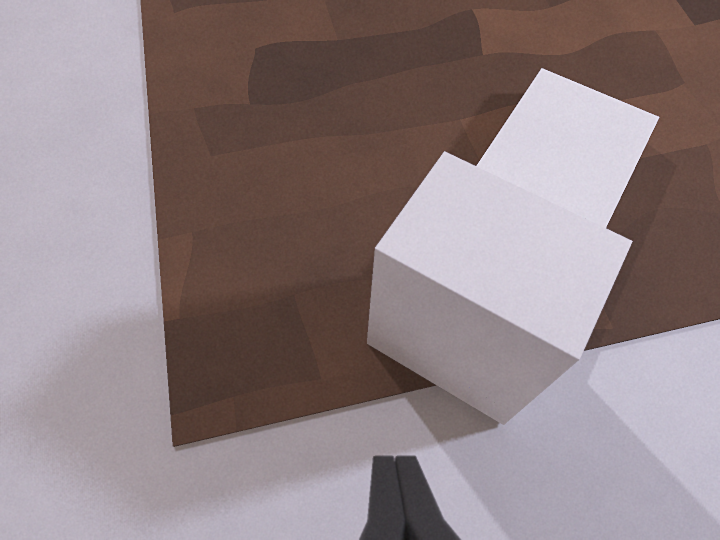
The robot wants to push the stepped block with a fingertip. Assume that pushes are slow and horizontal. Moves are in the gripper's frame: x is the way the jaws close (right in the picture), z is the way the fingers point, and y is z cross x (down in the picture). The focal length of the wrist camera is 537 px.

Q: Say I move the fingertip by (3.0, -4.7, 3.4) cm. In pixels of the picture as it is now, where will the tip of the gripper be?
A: (496, 258)

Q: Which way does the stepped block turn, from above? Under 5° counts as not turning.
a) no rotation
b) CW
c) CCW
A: a

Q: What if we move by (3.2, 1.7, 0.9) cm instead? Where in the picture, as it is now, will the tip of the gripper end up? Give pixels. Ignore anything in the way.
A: (523, 536)
